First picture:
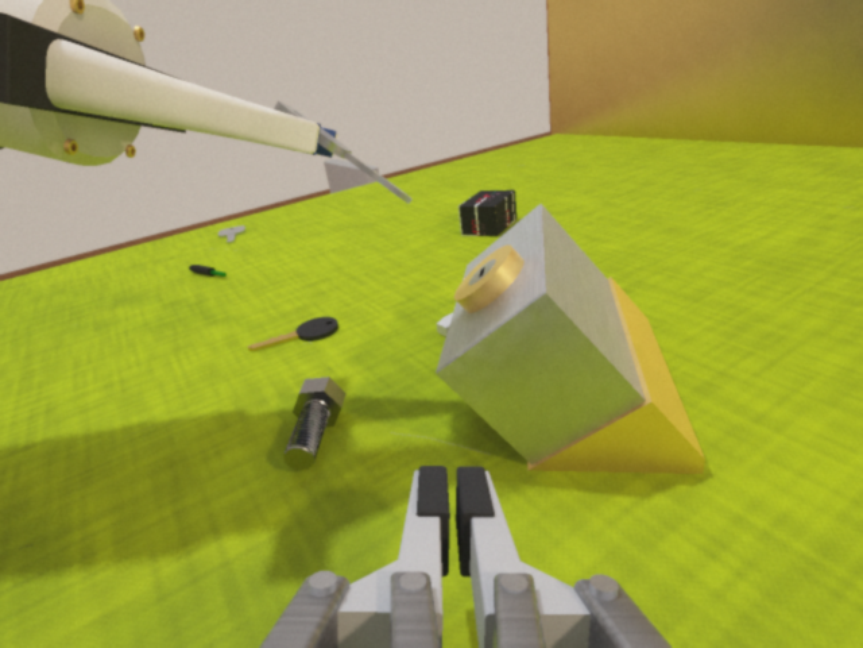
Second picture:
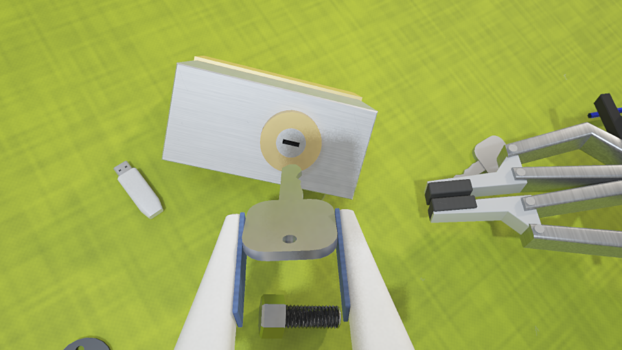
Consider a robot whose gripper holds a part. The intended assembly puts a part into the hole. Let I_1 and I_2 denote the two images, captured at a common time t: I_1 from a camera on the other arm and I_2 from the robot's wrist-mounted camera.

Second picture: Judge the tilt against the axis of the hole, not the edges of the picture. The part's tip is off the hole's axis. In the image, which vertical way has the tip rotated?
Up

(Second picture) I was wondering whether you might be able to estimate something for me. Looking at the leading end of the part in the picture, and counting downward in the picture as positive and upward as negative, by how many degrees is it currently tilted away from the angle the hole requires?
-10°

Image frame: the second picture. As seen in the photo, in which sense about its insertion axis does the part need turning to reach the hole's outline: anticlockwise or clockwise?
clockwise

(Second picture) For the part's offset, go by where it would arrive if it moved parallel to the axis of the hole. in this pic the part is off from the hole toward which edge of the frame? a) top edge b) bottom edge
b

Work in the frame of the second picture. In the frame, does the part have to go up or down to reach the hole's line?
It has to go up in the frame.

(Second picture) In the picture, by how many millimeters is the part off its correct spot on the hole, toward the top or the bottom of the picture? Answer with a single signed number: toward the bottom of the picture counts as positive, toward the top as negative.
+1.1 mm

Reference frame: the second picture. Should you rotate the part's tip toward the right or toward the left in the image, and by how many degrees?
Toward the left, 3°

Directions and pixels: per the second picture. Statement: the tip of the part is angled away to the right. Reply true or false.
true
